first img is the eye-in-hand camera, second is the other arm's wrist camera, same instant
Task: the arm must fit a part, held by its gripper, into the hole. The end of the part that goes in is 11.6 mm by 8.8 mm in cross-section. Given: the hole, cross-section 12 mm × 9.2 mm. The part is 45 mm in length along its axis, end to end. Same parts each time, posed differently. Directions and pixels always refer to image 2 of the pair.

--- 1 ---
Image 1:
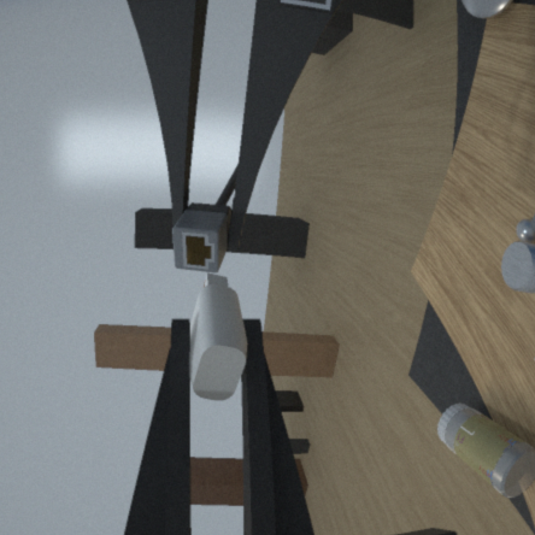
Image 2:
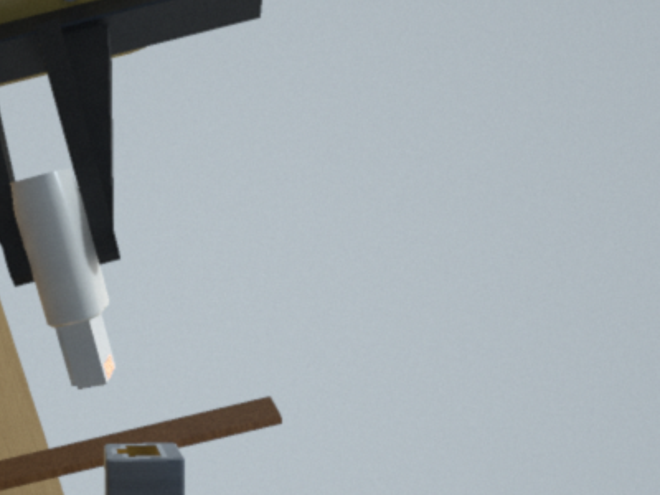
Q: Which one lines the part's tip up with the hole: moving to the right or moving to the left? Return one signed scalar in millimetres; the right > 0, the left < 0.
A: +9.9
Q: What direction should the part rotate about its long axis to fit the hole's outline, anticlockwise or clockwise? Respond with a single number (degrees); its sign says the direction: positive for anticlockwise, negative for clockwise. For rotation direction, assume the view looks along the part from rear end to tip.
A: +14
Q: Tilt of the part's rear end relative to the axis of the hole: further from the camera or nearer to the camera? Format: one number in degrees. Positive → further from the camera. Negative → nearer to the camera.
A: -10
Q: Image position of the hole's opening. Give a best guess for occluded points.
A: [142, 450]

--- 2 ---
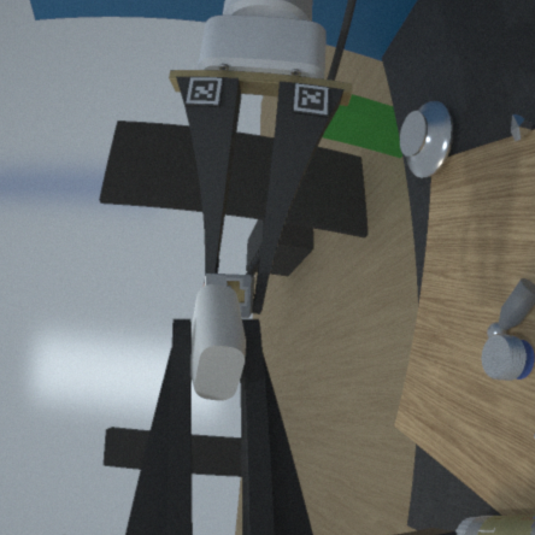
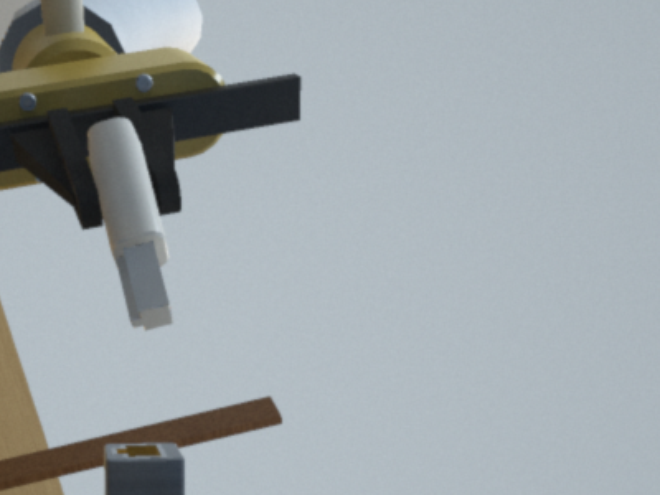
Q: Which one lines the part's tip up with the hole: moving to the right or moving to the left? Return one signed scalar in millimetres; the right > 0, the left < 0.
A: -3.2
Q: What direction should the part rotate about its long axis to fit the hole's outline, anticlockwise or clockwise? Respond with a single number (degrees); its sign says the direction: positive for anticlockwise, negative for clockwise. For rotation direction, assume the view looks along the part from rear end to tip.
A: +9
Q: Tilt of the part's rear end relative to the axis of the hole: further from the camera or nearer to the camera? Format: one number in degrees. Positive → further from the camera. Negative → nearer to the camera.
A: +23
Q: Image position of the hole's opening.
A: [142, 450]

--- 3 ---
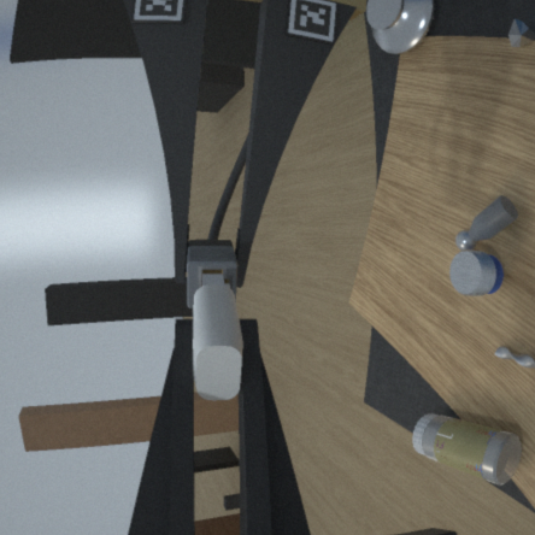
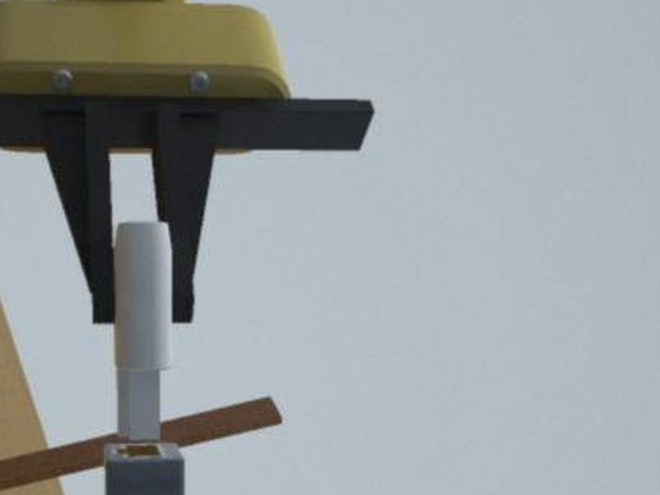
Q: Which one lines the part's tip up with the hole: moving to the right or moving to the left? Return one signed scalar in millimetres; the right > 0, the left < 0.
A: 0.0
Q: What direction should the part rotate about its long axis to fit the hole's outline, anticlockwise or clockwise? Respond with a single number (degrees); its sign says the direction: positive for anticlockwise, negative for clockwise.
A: 0
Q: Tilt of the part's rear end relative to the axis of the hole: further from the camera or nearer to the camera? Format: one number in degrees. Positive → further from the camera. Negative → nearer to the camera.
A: 0
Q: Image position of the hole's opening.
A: [142, 450]

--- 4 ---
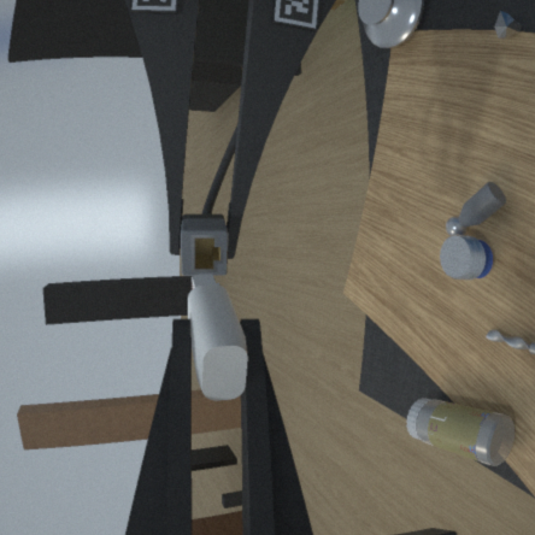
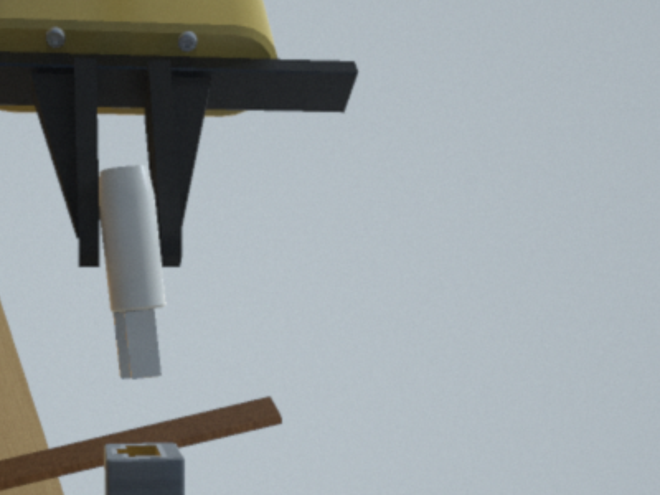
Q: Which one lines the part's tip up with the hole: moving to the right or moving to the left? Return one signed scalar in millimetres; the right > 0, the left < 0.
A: -0.5
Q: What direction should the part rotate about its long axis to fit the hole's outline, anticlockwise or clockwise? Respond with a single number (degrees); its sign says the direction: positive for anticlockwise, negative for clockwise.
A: 0
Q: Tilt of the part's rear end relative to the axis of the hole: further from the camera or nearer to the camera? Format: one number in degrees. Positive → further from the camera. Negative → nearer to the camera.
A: 0
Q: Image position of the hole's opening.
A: [142, 450]
